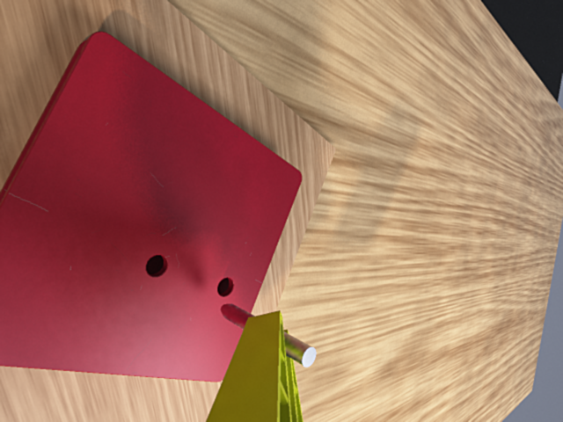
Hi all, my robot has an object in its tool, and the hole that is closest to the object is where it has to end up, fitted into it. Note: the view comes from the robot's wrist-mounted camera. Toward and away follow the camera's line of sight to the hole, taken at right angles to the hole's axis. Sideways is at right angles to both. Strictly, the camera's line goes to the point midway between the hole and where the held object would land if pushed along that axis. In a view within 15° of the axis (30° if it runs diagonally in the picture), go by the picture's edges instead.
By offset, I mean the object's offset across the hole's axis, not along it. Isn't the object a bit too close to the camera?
Yes
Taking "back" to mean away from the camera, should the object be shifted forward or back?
back
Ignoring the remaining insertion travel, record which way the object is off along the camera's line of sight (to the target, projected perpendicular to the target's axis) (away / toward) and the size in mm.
Toward, 4.2 mm
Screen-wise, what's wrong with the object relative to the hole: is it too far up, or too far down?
It's too far down on the screen.
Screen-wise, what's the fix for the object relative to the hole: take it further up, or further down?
Take it further up on the screen.
